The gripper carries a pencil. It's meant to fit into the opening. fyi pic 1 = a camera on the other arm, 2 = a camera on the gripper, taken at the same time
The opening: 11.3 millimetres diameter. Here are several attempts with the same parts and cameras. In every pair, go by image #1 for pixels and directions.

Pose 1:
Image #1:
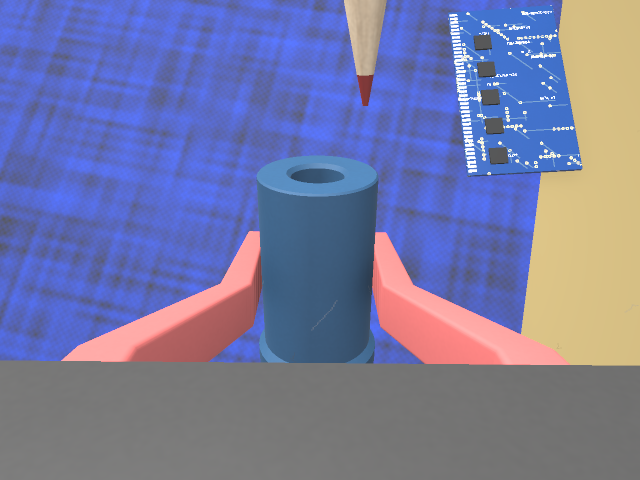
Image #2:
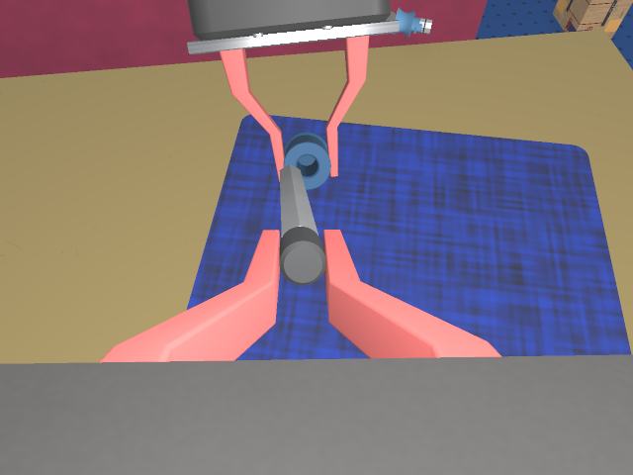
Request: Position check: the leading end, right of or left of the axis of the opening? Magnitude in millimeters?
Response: Right, 9.2 mm
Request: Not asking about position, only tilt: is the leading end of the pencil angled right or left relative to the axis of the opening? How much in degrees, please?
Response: Right, 3 degrees
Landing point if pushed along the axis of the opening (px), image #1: (362, 176)
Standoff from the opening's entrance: 14.3 mm

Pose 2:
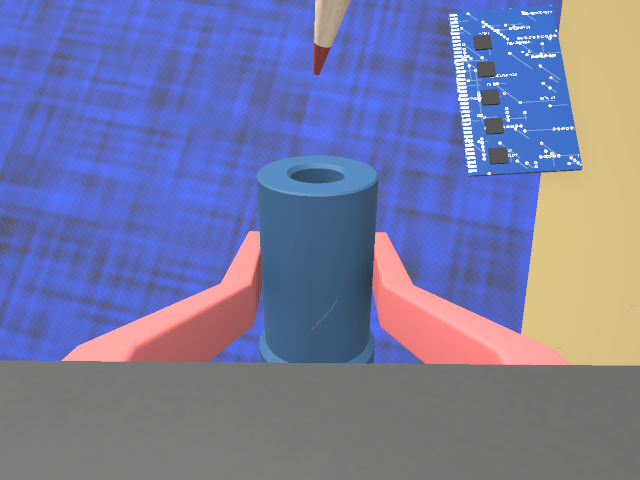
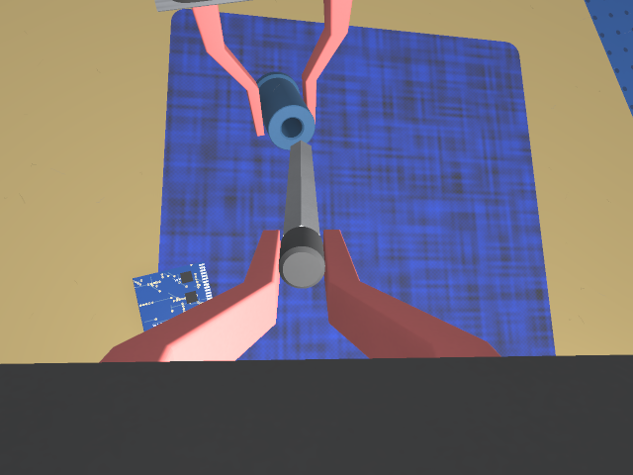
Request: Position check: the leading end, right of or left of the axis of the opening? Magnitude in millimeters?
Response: Left, 0.3 mm
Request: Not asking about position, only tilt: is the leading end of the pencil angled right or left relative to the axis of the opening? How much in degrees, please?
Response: Left, 11 degrees
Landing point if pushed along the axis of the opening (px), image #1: (316, 176)
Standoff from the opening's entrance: 20.1 mm

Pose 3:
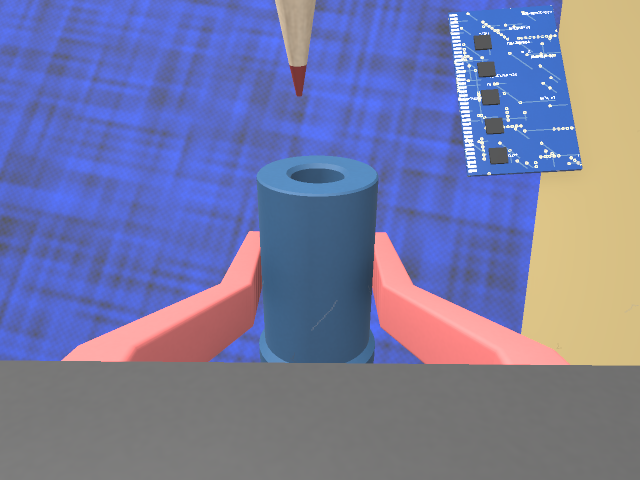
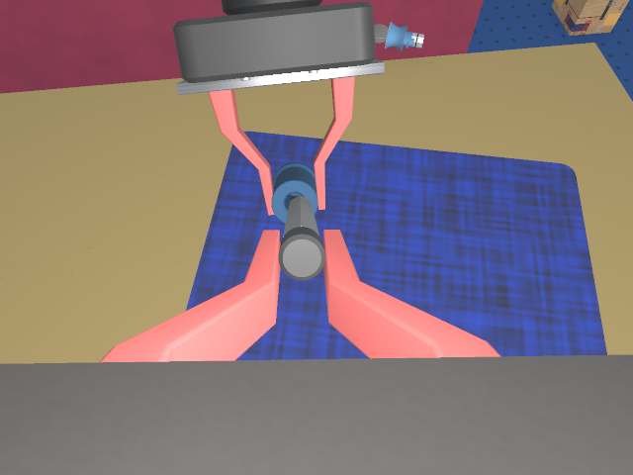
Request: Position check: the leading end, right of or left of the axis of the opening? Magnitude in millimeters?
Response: Left, 3.5 mm
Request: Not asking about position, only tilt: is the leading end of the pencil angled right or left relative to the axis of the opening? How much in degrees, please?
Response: Right, 1 degree
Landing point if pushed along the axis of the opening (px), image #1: (300, 180)
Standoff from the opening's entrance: 16.6 mm

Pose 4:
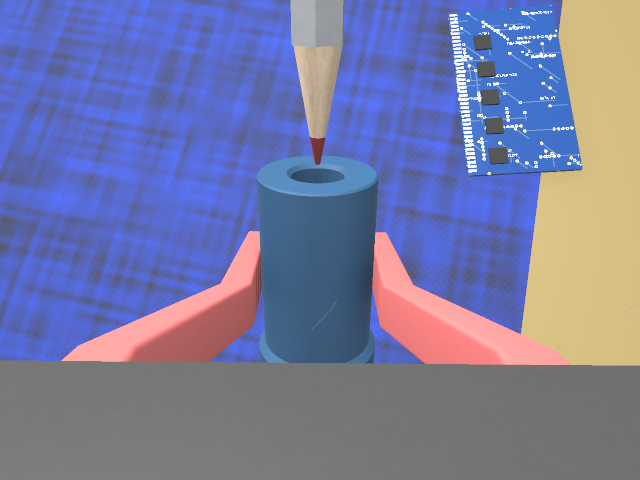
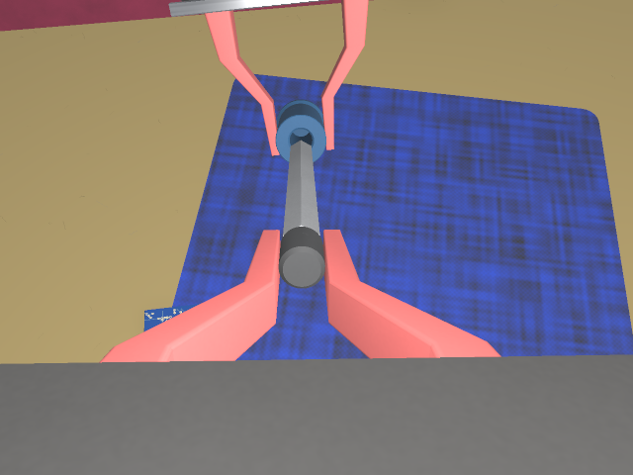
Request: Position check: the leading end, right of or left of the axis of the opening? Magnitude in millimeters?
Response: 0.0 mm
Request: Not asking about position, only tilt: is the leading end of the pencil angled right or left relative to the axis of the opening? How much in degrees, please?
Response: 0 degrees
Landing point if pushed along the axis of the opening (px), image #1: (317, 172)
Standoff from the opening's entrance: 1.9 mm
